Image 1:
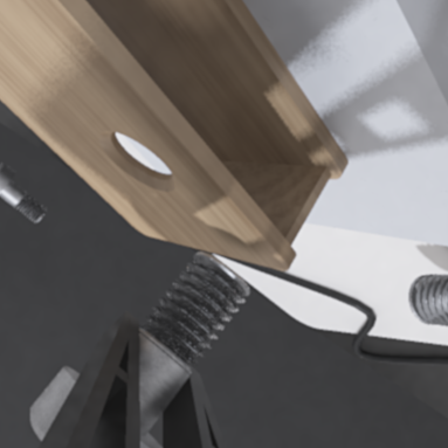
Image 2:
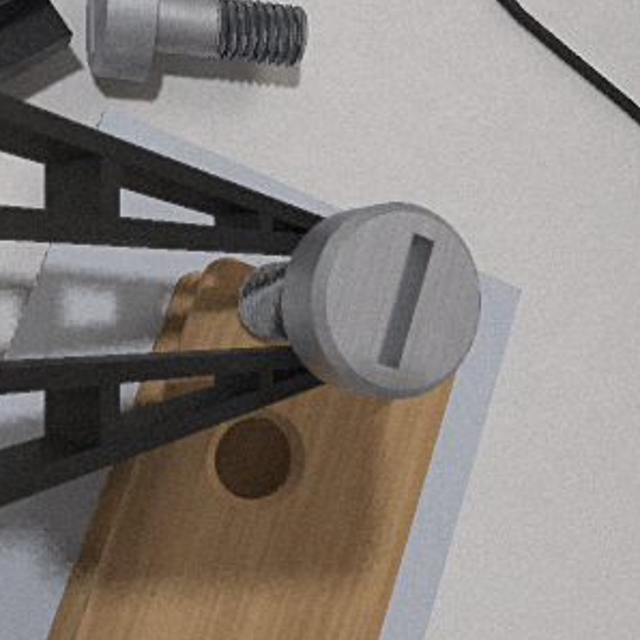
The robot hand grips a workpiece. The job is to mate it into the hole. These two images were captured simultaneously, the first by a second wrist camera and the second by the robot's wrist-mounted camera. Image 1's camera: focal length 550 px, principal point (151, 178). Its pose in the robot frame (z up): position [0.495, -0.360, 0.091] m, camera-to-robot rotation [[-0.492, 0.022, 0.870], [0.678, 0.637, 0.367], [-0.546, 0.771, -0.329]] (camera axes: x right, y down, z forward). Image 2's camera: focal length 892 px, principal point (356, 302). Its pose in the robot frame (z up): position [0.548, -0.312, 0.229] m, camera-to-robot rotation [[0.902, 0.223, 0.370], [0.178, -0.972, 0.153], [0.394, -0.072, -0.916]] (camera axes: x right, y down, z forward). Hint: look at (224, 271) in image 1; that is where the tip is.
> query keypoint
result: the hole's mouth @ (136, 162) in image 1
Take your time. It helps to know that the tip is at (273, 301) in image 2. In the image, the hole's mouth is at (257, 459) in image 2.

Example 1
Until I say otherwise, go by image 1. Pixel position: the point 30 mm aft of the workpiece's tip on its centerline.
(144, 376)

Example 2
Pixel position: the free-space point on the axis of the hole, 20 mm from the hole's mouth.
(85, 233)

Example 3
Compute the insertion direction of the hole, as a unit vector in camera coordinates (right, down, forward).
[0.55, -0.77, 0.33]

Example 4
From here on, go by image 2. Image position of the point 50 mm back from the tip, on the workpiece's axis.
(400, 300)

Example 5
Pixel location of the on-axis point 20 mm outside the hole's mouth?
(288, 468)

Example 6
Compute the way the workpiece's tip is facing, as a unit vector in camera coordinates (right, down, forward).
[-0.47, 0.00, 0.88]

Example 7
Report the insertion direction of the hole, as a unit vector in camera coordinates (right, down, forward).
[-0.39, 0.07, 0.92]

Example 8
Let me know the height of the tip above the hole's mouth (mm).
7 mm

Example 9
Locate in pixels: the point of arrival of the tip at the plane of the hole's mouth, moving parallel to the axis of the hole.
(262, 303)

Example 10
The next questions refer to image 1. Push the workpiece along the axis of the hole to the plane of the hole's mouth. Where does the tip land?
(238, 247)

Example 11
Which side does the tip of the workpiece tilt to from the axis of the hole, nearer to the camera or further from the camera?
nearer

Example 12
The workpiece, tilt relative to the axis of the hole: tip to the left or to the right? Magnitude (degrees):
right, 5°

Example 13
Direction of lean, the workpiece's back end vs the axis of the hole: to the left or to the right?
left

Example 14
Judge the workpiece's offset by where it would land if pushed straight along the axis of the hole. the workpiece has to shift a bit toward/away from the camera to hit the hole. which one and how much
toward, 10 mm

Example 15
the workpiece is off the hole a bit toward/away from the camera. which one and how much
away, 10 mm
